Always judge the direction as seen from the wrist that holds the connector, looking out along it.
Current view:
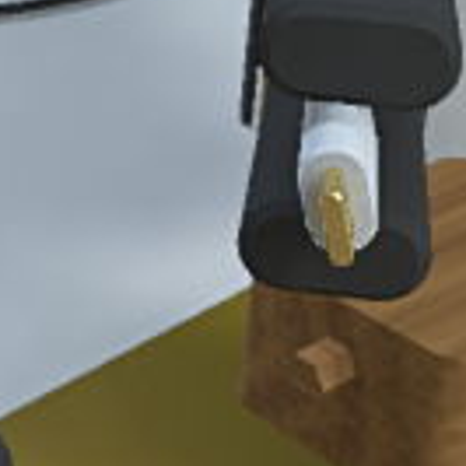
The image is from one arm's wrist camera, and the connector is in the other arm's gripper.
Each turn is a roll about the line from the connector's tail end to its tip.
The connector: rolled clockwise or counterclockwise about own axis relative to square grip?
Clockwise
